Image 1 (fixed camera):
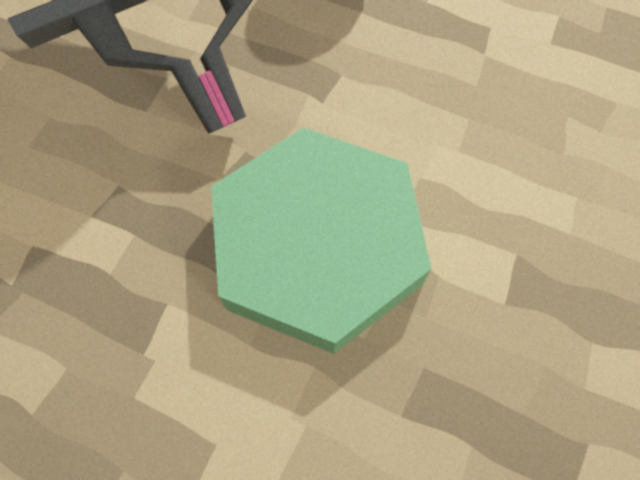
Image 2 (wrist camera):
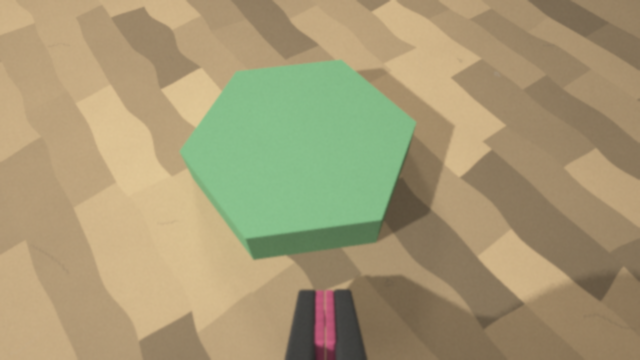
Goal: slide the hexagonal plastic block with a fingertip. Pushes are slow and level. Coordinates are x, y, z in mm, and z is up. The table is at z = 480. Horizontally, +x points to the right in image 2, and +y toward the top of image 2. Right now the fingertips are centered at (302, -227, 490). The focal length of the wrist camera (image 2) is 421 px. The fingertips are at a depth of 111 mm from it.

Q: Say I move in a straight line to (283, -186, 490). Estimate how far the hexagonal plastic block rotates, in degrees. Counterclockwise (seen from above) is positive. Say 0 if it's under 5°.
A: -19
